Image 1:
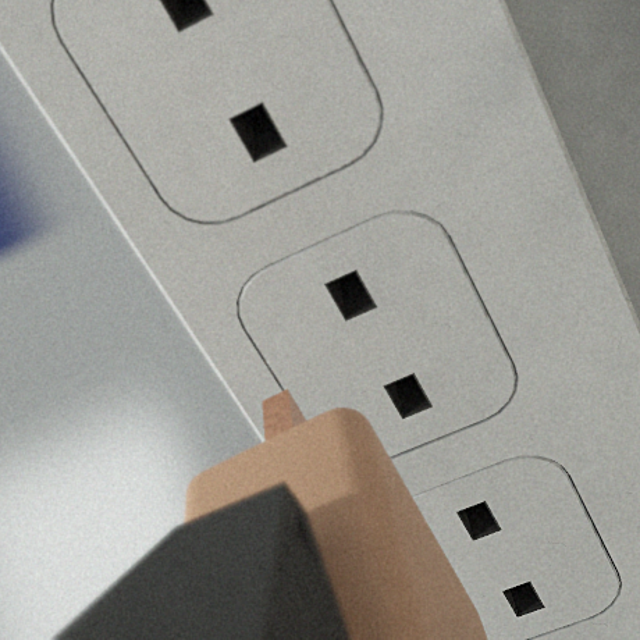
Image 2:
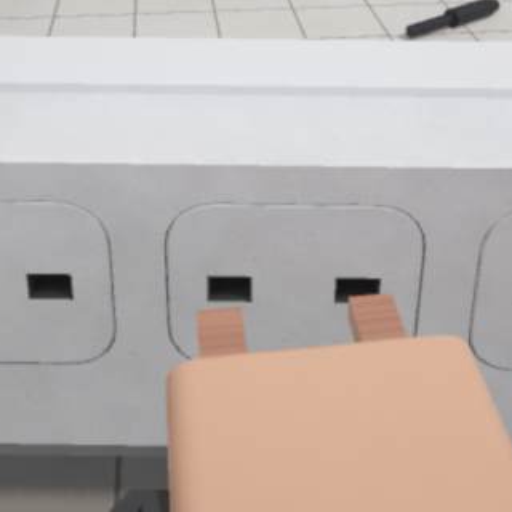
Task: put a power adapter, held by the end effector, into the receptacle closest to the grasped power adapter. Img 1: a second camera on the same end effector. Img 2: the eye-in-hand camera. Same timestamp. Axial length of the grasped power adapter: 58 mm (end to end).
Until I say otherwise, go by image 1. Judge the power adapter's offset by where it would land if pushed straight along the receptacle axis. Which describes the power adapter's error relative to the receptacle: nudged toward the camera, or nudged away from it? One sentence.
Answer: It's nudged away from the camera.

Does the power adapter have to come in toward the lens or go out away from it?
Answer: in

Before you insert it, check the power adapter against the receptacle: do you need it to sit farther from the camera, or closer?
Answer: Closer

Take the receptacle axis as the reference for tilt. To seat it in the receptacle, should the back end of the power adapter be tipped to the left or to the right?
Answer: left

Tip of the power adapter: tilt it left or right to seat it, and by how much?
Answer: Right by 2.2°

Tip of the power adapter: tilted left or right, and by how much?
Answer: Left by 2.2°

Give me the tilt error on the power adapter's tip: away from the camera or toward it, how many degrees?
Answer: Away from the camera, 9.0°

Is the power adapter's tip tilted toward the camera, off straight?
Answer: No.

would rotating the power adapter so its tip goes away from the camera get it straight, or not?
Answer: no

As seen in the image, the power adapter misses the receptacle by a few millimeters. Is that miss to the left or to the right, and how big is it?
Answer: To the left, 12 mm

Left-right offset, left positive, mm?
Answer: 12 mm

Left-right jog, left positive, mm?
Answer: -12 mm
